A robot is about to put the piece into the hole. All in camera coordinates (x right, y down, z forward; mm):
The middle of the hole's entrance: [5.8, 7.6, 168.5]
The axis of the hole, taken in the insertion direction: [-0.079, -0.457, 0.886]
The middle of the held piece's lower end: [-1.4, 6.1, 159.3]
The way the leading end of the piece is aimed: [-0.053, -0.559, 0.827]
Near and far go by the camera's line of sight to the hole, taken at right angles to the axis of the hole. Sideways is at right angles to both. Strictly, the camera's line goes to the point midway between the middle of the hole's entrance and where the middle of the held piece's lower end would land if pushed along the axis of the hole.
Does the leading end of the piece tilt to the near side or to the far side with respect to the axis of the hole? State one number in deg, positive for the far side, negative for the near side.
-6

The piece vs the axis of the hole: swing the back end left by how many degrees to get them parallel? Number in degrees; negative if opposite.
-3

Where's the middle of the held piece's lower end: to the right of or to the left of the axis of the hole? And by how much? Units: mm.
6.8 mm left

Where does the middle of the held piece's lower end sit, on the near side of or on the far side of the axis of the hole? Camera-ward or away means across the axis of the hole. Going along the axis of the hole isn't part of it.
Near side
